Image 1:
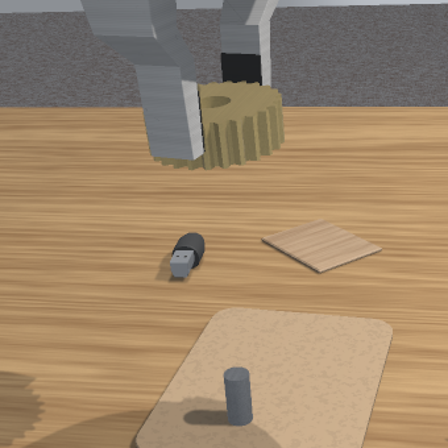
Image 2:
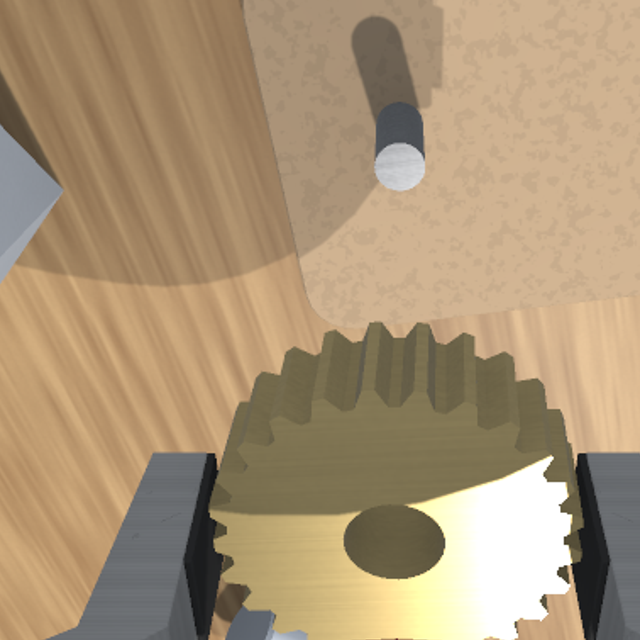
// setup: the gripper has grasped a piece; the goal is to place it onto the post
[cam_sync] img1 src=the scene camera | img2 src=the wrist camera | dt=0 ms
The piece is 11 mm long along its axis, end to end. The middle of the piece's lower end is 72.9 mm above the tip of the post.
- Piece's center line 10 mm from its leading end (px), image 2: [394, 535]
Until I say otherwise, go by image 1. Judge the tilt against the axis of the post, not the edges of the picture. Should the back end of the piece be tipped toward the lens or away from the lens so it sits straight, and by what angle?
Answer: Away from the lens, 2°
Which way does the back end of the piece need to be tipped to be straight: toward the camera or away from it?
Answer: The back end needs to be tipped away from the camera.
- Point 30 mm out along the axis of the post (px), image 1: [228, 288]
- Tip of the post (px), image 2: [399, 167]
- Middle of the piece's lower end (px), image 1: [217, 144]
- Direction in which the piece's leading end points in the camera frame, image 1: [0.08, 0.80, 0.59]
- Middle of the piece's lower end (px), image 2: [399, 468]
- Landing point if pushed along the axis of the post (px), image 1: [238, 374]
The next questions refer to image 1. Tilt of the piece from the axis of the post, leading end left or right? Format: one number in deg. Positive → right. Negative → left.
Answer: +2
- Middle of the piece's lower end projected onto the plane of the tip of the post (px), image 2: [398, 171]
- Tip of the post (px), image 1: [236, 373]
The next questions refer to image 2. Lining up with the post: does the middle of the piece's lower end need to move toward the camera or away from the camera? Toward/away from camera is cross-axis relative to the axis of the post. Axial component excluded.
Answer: Toward
